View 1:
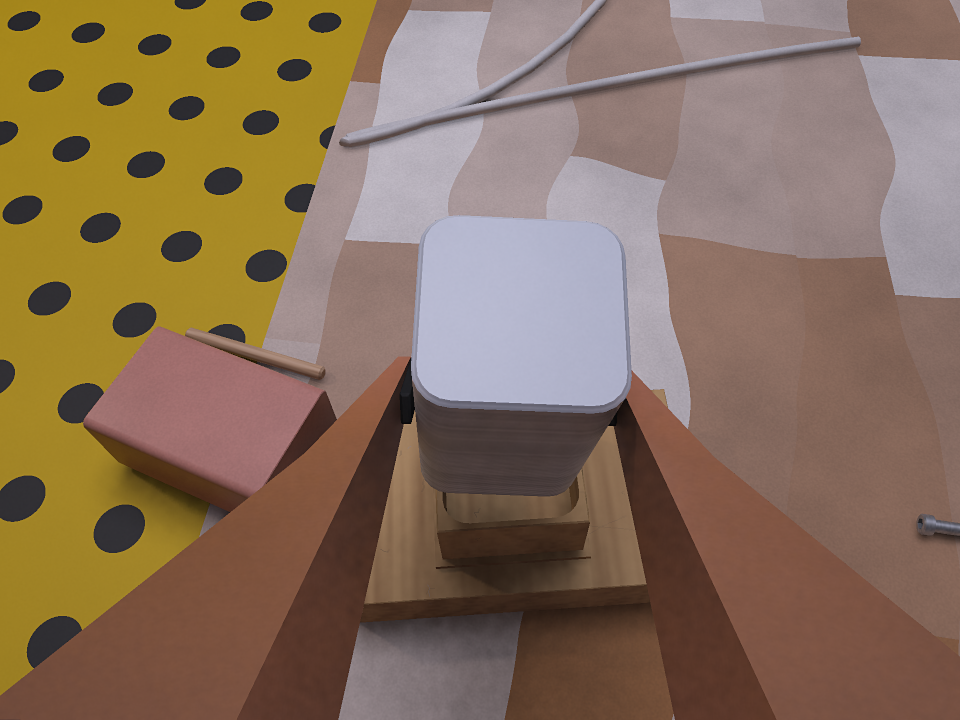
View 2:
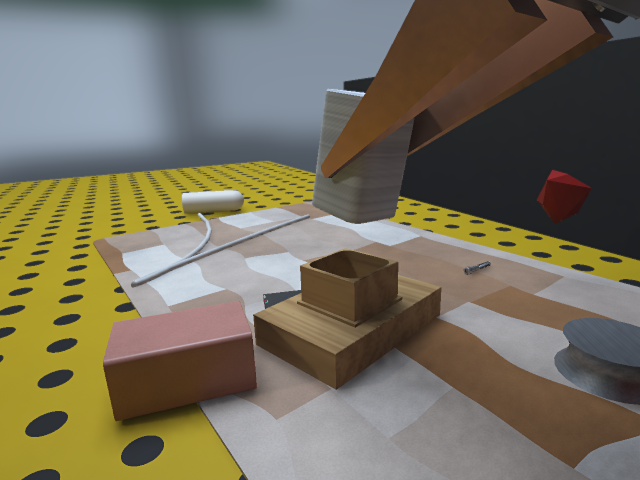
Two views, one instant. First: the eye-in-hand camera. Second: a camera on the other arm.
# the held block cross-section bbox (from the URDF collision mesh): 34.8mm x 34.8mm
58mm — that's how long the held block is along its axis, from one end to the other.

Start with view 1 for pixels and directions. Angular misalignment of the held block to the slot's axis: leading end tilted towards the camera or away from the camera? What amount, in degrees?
away, 9°
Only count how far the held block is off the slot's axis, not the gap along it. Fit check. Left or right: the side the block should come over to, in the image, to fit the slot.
Right
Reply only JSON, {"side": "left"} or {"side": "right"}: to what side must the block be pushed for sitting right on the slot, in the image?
{"side": "right"}
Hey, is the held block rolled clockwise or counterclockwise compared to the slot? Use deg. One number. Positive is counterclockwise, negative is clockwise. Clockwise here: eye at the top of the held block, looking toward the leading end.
-5
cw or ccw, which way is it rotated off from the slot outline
cw
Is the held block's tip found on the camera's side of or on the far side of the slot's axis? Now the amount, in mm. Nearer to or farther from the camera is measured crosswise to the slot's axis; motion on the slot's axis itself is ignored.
camera's side, 5.4 mm
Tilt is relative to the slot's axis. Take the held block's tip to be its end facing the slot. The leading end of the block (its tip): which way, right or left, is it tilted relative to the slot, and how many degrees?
Left, 4°
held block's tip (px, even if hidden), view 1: (499, 420)
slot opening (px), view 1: (507, 456)
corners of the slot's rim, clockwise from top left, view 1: (438, 403), (565, 394), (582, 515), (443, 525)
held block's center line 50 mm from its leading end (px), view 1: (518, 328)
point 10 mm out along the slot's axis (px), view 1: (507, 440)
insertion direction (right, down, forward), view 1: [0.03, 0.53, 0.85]
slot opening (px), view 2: (349, 263)
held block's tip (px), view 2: (353, 210)
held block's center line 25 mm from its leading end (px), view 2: (360, 163)
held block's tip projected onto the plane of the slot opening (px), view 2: (353, 266)
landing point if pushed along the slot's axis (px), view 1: (499, 475)
